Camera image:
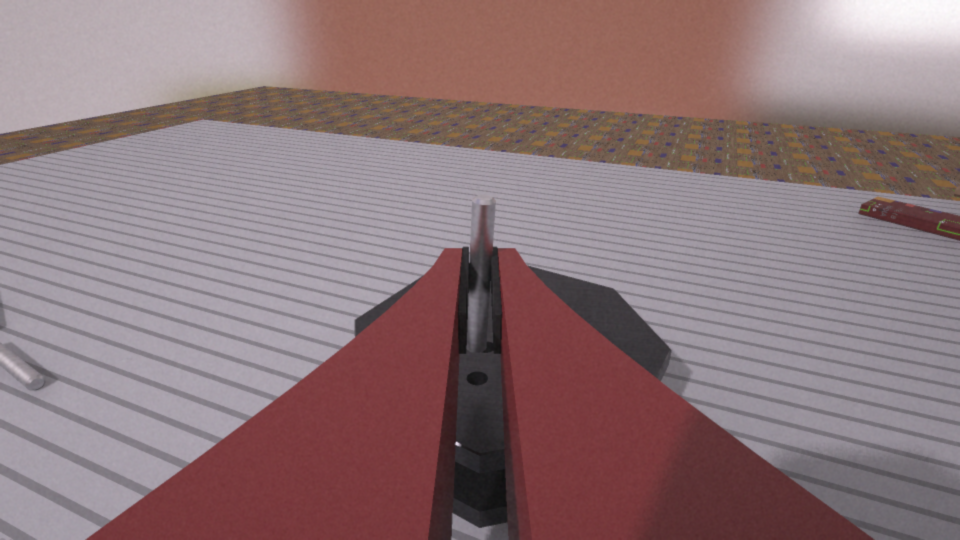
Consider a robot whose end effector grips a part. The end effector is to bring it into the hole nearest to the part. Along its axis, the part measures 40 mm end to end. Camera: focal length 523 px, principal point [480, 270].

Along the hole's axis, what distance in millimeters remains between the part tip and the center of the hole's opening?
9.9 mm
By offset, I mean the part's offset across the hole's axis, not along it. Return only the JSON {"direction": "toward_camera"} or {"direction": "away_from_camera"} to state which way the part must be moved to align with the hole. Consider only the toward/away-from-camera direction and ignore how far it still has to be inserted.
{"direction": "away_from_camera"}
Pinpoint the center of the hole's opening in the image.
[477, 378]
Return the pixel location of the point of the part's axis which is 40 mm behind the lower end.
[484, 198]
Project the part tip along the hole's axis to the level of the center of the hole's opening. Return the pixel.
[476, 380]
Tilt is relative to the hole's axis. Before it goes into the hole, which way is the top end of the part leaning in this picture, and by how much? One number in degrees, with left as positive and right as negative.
-3°
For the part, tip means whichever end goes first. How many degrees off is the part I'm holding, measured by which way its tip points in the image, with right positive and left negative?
-3°
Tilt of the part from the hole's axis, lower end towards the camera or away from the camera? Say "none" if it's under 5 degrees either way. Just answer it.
none
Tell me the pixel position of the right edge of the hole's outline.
[488, 378]
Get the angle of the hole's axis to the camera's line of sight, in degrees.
51 degrees
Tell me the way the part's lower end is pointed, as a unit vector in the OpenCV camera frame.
[-0.05, 0.89, 0.46]
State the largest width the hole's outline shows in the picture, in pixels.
22 px
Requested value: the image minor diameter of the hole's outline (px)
14 px
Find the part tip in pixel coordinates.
[475, 349]
